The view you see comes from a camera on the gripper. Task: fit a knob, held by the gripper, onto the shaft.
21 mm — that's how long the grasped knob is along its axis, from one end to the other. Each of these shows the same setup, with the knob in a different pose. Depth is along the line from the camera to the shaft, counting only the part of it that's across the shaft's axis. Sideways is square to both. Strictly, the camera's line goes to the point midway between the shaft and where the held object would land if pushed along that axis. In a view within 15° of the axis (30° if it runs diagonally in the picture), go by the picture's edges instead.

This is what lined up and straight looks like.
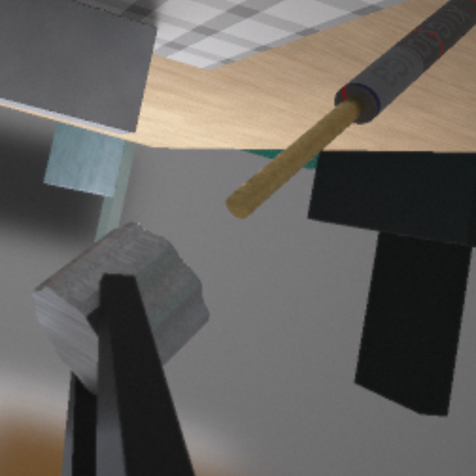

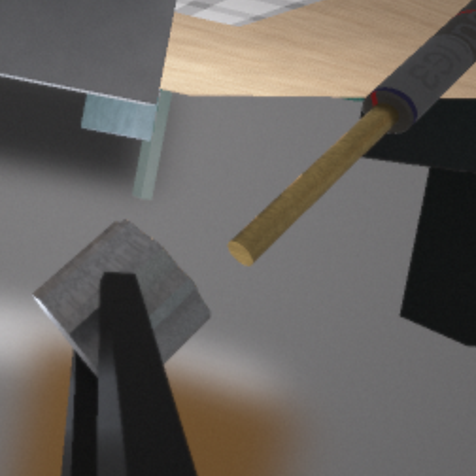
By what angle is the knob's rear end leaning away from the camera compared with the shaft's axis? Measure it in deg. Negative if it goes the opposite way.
8
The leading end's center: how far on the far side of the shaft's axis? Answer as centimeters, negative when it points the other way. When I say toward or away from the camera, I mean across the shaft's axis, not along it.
0.1
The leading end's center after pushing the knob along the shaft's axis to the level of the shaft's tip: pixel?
[208, 226]
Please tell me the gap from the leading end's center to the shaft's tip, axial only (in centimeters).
1.3

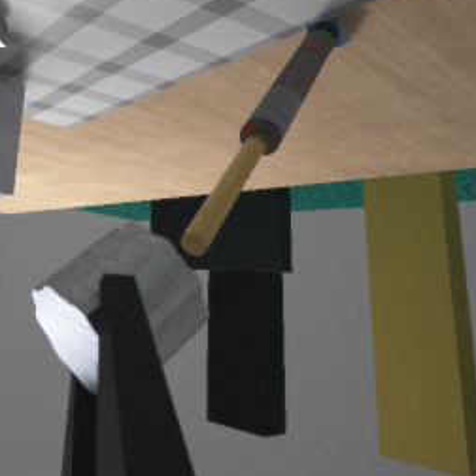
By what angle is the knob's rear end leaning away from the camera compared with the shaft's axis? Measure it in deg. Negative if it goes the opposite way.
14
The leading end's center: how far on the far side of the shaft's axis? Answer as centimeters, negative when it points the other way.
-0.1
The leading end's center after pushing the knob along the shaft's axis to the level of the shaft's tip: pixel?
[185, 234]
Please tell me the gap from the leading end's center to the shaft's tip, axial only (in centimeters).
1.4

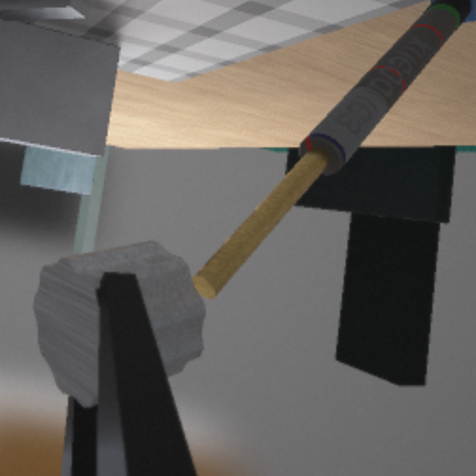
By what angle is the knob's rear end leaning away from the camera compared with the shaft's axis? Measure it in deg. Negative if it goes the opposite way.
-17
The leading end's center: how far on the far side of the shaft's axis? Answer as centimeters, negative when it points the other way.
-0.2
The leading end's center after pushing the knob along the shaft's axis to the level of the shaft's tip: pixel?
[192, 270]
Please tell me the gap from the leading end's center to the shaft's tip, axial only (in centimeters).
1.1

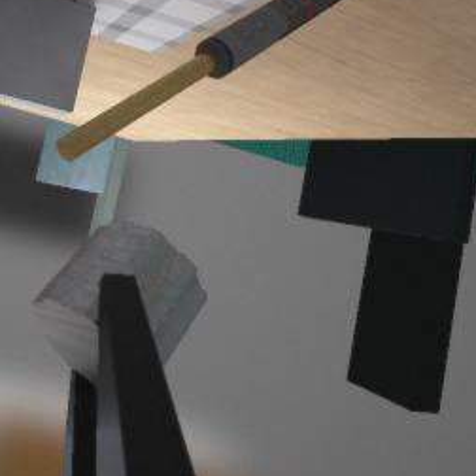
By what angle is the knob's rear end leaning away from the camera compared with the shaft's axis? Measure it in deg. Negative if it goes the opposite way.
-3
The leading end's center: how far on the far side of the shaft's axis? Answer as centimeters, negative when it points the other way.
-0.9
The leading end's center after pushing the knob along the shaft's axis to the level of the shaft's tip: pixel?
[163, 253]
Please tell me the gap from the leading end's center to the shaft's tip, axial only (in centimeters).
0.4

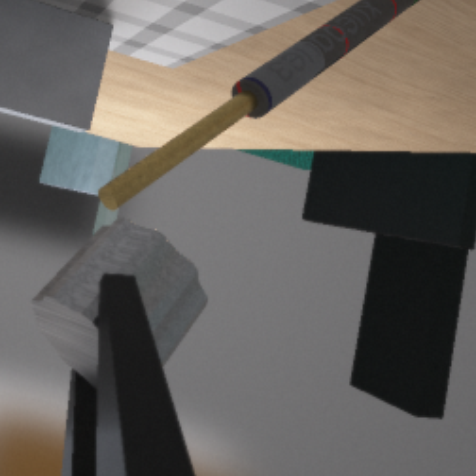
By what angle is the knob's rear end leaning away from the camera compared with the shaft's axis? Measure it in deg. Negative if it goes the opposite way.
-2
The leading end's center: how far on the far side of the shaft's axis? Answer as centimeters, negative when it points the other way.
-0.7
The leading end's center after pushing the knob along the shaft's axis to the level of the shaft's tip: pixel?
[170, 251]
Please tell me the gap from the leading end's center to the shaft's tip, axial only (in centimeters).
0.5

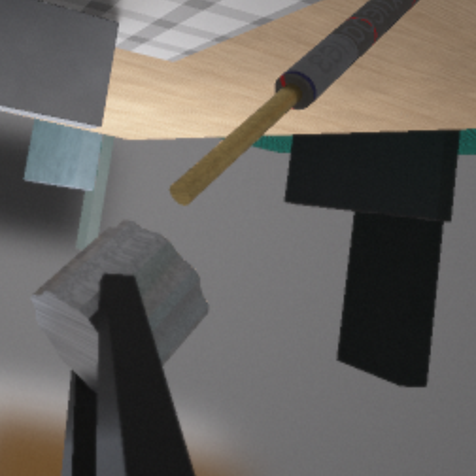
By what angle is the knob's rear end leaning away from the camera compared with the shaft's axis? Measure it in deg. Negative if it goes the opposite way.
0
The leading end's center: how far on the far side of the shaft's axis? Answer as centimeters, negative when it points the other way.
-0.6
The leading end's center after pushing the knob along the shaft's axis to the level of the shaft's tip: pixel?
[218, 209]
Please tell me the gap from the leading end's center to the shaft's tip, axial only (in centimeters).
2.1

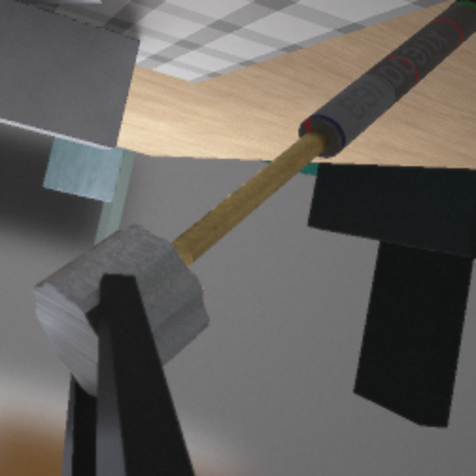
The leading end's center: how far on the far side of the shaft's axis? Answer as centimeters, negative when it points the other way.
0.0
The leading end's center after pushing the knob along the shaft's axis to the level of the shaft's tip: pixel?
[185, 257]
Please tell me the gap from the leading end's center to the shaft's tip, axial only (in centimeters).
0.8
